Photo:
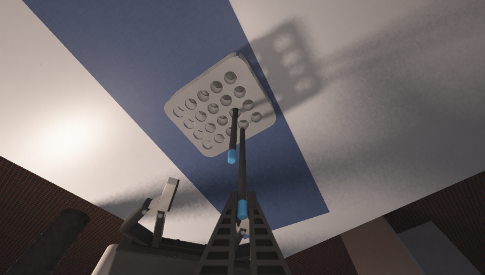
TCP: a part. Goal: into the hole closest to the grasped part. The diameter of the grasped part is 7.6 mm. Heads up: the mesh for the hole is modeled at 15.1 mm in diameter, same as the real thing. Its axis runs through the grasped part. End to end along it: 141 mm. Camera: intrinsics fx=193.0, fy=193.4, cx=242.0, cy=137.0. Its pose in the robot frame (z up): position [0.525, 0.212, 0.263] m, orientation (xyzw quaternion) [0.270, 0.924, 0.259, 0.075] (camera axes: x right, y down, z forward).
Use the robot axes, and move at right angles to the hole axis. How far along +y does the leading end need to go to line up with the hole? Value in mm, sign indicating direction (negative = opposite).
+0.9
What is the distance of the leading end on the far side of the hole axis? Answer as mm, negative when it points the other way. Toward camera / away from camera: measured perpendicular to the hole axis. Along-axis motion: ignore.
-0.1
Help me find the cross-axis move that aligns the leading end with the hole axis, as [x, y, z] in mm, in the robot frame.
[-1.3, 0.9, 0.0]
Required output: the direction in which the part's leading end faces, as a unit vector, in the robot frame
[0.00, 0.00, -1.00]
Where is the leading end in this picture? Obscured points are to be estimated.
(242, 126)
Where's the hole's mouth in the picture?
(243, 124)
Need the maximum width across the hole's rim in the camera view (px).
11
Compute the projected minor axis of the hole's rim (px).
10
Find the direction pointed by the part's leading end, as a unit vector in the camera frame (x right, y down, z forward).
[0.00, -0.52, 0.86]
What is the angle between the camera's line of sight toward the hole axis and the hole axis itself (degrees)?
27
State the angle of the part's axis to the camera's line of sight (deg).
28
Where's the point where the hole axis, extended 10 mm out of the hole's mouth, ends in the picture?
(243, 128)
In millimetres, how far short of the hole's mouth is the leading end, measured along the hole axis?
Hard to tell from this far: about 1 to 28 mm. A closer look would help.
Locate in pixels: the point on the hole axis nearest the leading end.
(243, 126)
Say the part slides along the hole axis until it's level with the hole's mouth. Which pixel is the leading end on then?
(242, 124)
